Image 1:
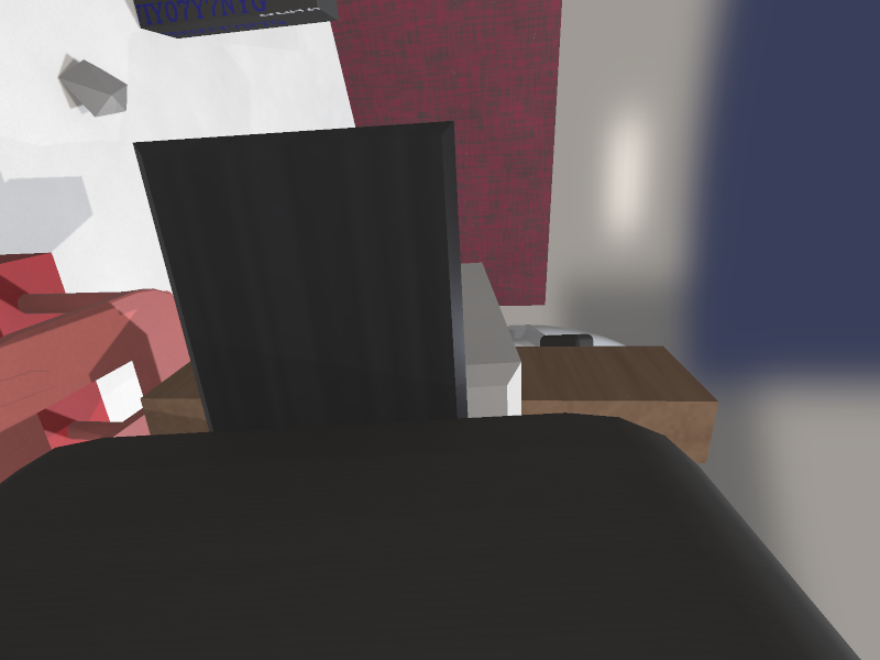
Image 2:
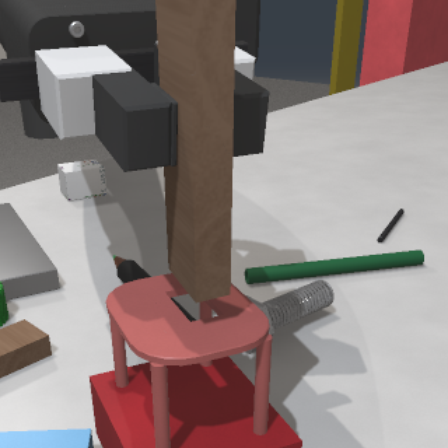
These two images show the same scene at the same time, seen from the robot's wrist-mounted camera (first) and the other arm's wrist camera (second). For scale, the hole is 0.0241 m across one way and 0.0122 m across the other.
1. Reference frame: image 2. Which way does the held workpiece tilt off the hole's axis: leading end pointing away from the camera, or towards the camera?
Away
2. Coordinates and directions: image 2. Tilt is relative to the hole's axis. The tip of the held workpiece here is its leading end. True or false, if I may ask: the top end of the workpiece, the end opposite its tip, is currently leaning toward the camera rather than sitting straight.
True
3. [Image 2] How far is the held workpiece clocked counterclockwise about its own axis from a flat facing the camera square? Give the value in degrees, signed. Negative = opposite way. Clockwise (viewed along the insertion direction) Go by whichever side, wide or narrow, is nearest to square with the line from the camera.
22.6
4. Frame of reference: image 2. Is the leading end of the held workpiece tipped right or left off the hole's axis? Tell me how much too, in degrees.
Right, 0.1°
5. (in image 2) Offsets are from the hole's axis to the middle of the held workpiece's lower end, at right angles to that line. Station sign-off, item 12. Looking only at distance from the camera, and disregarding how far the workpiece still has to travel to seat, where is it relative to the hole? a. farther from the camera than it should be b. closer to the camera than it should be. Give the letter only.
b
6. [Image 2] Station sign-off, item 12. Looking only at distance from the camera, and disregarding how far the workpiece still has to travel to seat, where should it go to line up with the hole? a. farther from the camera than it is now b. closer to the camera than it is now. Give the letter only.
a
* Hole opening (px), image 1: (105, 408)
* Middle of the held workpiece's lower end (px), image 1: (185, 396)
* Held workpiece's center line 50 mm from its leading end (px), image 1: (427, 397)
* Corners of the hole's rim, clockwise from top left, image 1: (36, 413), (141, 355), (156, 405), (61, 474)
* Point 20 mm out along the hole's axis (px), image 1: (199, 410)
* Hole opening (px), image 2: (193, 302)
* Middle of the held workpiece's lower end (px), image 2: (198, 281)
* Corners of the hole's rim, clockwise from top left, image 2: (164, 292), (196, 285), (223, 314), (190, 321)
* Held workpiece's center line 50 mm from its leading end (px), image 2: (195, 129)
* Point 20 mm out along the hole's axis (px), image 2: (192, 249)
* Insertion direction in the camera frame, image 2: [0.03, 0.86, 0.51]
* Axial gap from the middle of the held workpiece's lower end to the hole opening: 1.18 cm
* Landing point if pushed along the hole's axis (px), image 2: (198, 312)
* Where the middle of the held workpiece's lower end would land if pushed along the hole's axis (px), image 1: (134, 395)
